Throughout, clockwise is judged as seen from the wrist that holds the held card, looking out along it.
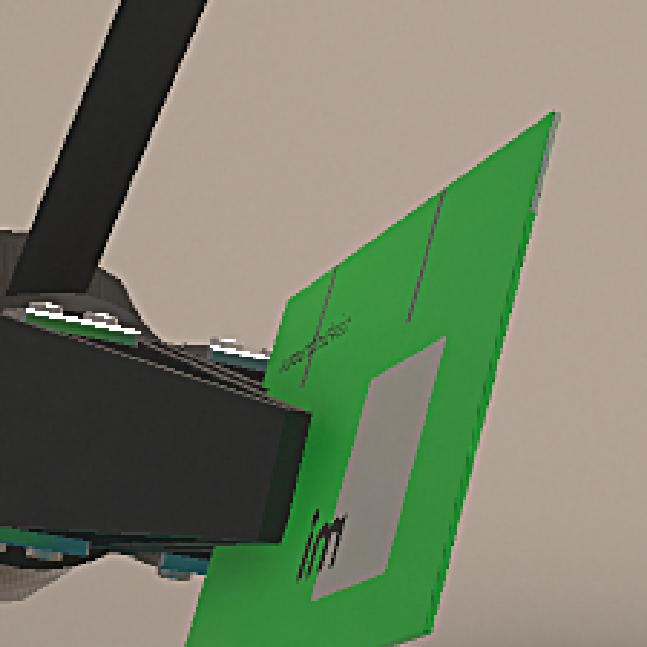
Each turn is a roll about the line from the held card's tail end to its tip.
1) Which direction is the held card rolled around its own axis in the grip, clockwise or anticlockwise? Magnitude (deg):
7 deg anticlockwise
